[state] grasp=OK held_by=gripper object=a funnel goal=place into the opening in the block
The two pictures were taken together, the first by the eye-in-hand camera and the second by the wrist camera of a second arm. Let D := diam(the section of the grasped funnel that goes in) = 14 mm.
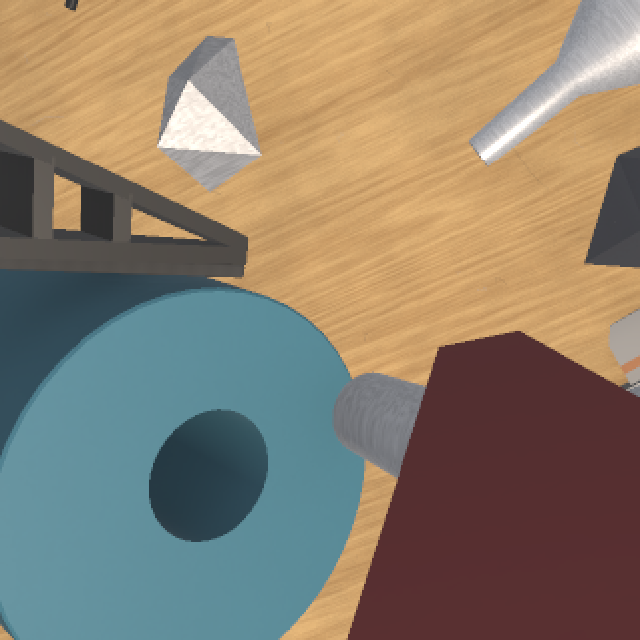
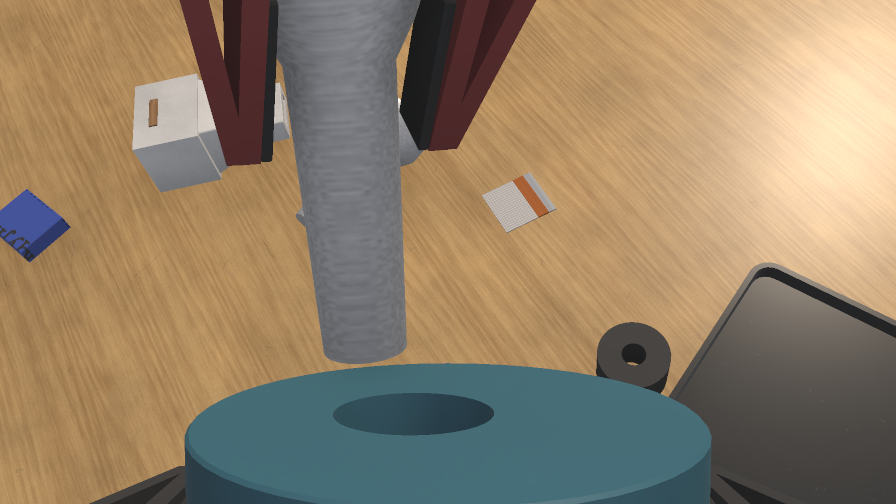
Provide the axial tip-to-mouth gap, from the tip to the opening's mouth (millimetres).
3
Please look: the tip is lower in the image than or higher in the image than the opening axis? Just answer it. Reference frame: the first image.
Higher
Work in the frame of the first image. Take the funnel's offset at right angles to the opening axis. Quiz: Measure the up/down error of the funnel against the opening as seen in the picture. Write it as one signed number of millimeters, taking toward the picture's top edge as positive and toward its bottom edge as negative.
+16 mm
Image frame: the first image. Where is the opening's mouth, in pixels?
[211, 476]
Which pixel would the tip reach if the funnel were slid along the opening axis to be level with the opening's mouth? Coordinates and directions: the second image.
[365, 368]
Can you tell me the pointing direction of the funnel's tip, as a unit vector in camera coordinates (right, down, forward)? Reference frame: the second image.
[0.06, 0.96, 0.27]
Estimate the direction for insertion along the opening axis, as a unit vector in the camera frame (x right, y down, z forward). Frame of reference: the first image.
[-0.64, -0.31, 0.70]
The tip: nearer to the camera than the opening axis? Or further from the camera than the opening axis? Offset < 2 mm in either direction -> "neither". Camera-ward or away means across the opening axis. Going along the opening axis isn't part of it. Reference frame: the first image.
Further
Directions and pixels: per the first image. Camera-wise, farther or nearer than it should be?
Farther
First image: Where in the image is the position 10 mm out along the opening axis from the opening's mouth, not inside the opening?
[257, 503]
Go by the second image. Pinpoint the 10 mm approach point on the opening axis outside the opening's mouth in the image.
[413, 320]
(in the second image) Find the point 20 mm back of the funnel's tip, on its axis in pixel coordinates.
[352, 202]
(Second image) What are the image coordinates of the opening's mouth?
[413, 412]
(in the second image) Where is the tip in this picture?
[365, 347]
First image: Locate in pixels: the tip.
[368, 413]
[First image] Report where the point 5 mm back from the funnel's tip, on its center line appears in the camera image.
[387, 421]
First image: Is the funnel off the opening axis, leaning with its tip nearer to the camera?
No
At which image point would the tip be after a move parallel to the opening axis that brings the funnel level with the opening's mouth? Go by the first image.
[355, 407]
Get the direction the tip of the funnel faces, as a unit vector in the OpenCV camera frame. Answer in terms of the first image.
[-0.49, -0.27, 0.83]
